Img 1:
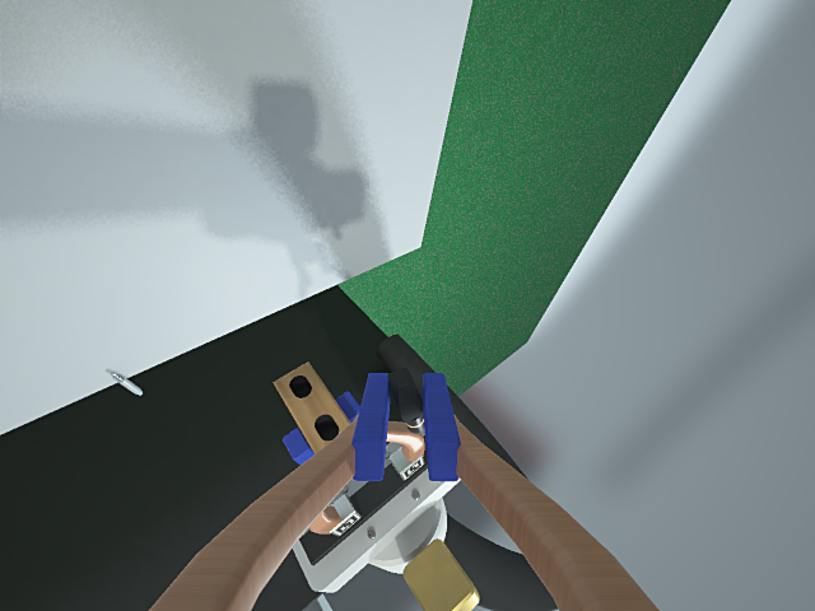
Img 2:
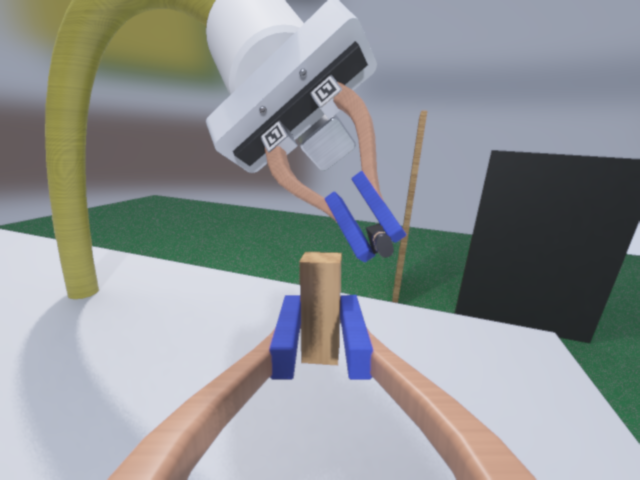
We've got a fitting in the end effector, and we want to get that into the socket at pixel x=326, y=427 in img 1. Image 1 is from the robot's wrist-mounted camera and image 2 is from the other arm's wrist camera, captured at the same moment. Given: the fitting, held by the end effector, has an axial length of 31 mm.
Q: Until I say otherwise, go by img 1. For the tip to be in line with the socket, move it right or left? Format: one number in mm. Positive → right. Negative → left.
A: -31.4
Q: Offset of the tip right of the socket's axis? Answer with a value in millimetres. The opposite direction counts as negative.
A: +31.4
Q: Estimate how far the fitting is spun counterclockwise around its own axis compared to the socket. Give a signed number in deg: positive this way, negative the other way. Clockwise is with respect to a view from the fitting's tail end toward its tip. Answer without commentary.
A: -17
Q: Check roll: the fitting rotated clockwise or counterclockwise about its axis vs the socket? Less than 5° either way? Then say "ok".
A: Clockwise
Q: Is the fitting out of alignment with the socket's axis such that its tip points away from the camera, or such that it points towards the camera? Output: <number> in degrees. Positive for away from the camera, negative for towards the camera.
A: 0
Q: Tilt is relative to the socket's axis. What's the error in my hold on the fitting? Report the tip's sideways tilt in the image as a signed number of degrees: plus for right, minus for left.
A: 6°
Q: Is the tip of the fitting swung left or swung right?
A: It's swung right.
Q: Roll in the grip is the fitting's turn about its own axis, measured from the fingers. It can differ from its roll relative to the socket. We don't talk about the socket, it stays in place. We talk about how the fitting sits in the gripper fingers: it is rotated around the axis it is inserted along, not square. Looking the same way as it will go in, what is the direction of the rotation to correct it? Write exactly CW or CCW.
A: CW
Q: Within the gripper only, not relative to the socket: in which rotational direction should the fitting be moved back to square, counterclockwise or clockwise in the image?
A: Clockwise
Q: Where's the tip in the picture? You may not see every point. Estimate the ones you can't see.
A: [414, 419]
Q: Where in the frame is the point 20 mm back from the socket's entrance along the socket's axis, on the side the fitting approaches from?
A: [314, 401]
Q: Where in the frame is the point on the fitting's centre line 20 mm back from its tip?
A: [406, 395]
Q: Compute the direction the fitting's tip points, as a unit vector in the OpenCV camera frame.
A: [0.15, 0.63, 0.76]
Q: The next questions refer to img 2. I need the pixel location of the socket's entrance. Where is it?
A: [323, 282]
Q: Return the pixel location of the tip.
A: [385, 246]
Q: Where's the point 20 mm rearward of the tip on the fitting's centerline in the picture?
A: [377, 238]
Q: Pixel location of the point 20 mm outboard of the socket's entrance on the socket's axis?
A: [327, 269]
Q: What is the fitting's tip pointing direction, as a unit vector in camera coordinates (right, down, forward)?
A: [0.00, 0.18, -0.98]
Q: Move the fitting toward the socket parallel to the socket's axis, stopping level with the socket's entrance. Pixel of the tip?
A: [385, 246]
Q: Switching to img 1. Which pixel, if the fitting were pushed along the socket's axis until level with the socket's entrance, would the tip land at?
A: [414, 420]
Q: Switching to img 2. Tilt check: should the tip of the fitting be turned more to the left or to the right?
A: left
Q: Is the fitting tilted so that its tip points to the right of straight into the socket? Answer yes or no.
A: yes
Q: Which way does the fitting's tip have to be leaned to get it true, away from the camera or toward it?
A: Away
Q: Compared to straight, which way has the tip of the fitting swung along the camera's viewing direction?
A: Toward the camera
